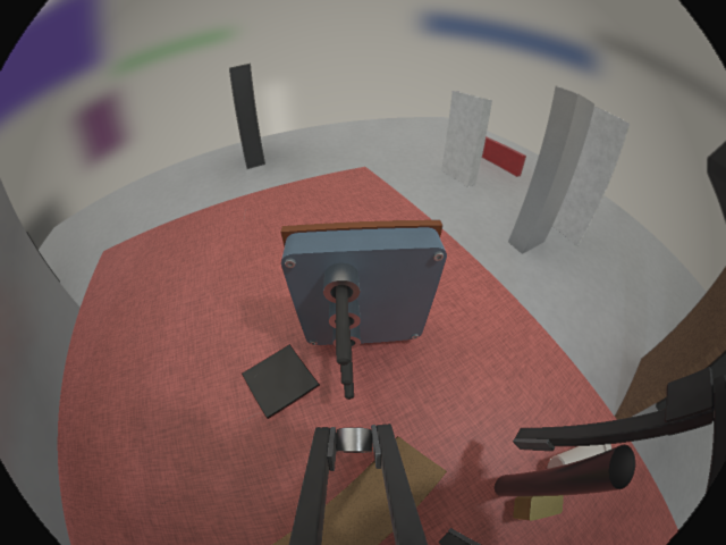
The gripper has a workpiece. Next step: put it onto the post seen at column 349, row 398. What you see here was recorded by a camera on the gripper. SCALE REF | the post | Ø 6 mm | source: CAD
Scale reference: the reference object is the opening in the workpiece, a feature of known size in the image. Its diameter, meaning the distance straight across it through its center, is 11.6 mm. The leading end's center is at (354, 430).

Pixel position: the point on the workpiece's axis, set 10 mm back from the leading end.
(354, 448)
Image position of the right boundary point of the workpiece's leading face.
(371, 429)
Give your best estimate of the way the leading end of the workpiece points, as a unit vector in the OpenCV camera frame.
[-0.01, -0.70, 0.72]
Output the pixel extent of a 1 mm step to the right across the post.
1.7
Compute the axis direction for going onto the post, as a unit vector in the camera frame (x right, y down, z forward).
[-0.07, -0.69, 0.72]
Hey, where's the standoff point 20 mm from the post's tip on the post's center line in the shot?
(351, 430)
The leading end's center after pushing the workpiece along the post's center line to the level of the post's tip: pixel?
(352, 392)
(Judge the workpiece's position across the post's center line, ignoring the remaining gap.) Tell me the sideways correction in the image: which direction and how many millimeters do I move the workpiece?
Left, 2 mm
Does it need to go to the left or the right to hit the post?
left
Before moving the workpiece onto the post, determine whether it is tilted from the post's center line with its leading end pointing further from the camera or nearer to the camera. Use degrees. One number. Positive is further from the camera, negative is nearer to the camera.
0
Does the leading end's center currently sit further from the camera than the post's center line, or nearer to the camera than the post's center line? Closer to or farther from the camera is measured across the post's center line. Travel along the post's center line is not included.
nearer
